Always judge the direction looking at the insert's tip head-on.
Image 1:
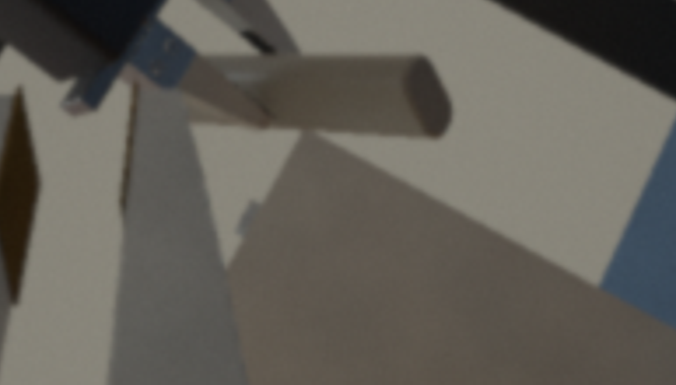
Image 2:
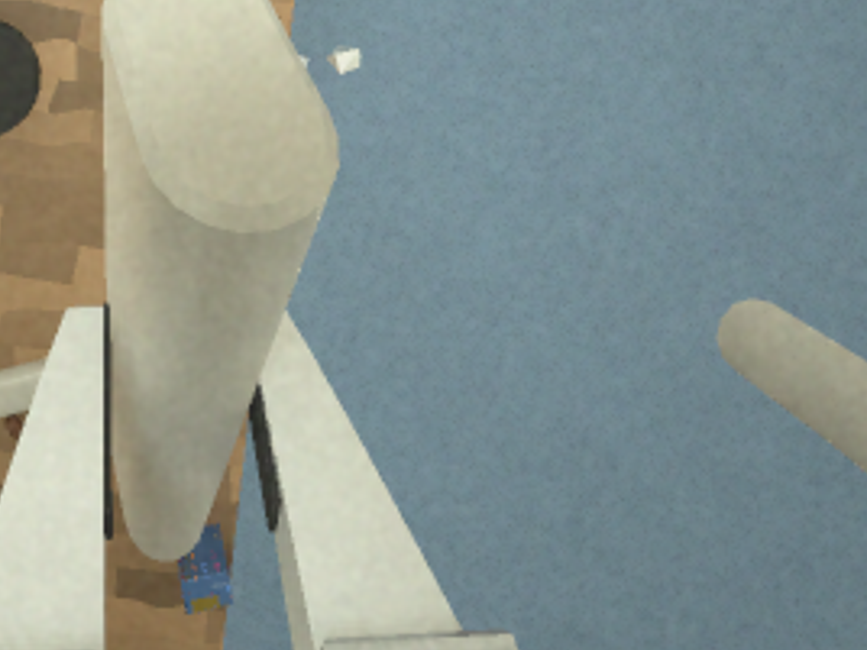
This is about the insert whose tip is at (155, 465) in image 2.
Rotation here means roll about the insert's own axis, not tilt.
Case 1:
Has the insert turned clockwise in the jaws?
yes
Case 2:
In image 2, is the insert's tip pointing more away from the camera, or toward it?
away
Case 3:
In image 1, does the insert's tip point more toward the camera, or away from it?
toward
